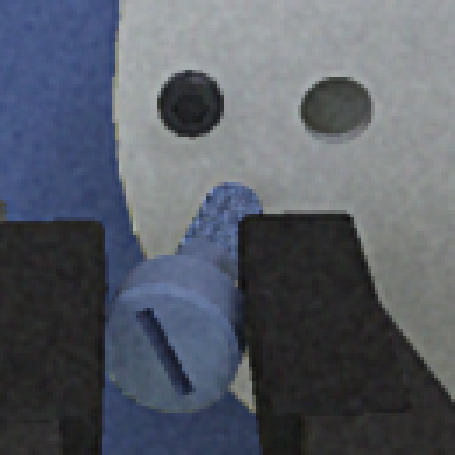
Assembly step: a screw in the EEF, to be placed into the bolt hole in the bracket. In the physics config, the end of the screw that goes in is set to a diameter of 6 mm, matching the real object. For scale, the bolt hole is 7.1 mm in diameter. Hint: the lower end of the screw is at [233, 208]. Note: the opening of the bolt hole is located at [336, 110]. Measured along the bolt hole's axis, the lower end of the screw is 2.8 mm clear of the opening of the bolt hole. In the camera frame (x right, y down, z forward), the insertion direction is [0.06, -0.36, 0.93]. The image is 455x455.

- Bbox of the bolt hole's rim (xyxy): [299, 76, 372, 143]
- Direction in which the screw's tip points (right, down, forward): [0.28, -0.31, 0.91]
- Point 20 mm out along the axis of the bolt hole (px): [364, 200]
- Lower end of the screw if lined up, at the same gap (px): [339, 121]
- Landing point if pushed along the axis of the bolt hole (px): [232, 196]
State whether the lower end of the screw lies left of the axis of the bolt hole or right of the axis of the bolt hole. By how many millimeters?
Left, 11.6 mm
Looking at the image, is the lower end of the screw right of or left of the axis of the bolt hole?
Left
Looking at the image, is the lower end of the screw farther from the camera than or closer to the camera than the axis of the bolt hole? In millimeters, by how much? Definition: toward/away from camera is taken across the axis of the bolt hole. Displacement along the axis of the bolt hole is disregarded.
Farther, 7.0 mm
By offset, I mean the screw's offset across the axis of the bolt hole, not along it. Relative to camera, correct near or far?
Near
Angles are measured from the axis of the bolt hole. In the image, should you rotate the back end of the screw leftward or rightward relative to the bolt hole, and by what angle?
Rightward, 12°
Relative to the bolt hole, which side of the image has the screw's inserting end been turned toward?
Right
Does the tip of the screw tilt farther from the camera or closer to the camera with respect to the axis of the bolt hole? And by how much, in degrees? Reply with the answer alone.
Farther, 6 degrees
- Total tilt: 13 degrees
